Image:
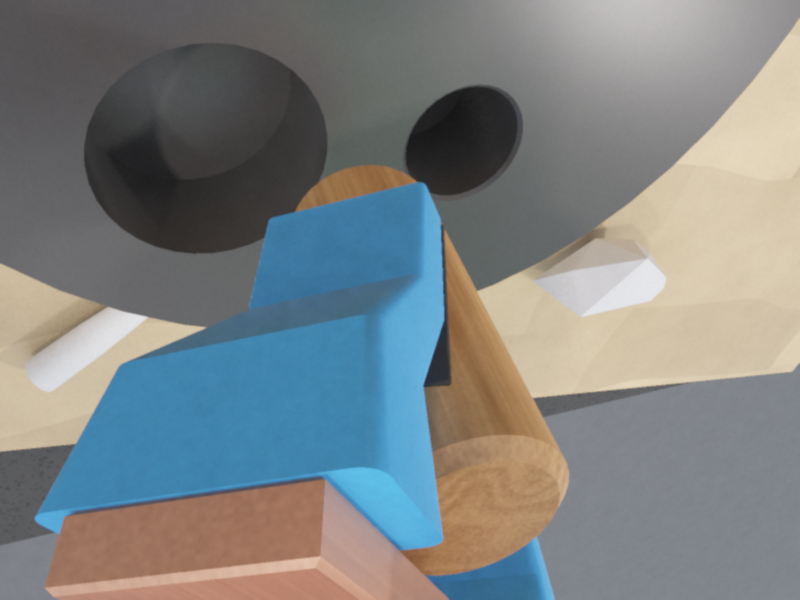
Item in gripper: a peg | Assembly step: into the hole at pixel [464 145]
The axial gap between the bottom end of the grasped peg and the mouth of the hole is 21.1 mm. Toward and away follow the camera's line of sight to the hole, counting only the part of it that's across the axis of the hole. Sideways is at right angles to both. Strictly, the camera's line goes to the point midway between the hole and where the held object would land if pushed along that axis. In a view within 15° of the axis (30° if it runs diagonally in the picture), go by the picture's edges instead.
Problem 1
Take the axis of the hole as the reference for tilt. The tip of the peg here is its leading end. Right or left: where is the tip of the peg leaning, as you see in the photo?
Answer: right
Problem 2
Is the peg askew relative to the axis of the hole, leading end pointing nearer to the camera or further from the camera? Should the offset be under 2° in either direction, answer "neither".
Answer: further
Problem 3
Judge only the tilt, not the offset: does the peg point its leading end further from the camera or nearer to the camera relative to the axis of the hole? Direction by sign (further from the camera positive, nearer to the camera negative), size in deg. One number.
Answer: 6
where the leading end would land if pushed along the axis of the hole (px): [326, 161]
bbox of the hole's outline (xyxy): [407, 88, 519, 197]
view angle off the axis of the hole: 41°
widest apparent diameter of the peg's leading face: 120 px
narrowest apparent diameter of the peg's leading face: 98 px
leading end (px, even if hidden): [360, 223]
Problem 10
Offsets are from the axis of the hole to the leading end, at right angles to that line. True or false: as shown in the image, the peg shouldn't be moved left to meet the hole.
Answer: True
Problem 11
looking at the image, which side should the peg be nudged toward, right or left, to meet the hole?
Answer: right
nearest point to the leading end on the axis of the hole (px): [509, 201]
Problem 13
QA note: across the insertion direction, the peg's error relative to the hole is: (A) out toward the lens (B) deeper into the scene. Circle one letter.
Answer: A
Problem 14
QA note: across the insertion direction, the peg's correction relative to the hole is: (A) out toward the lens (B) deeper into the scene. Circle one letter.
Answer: B
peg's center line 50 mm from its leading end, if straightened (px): [479, 437]
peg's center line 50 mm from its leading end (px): [439, 433]
